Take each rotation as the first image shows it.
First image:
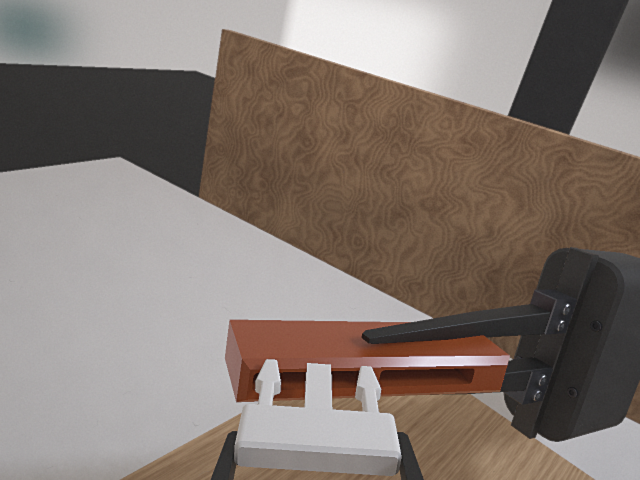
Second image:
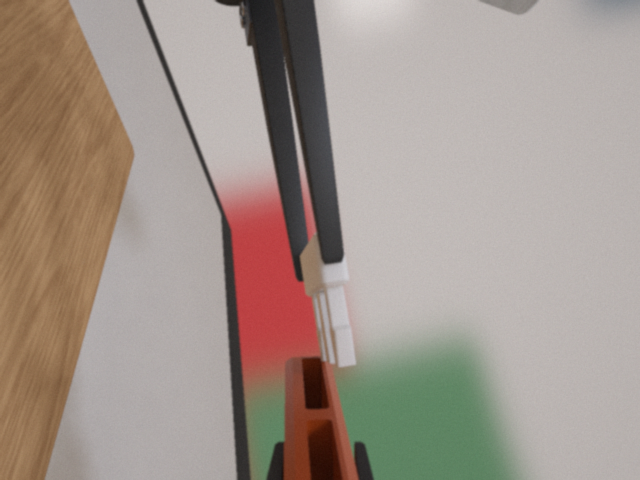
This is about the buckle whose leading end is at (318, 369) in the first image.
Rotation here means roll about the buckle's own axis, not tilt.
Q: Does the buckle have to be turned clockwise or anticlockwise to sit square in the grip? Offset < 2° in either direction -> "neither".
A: anticlockwise
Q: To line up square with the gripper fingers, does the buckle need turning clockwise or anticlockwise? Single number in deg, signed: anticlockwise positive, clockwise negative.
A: 4
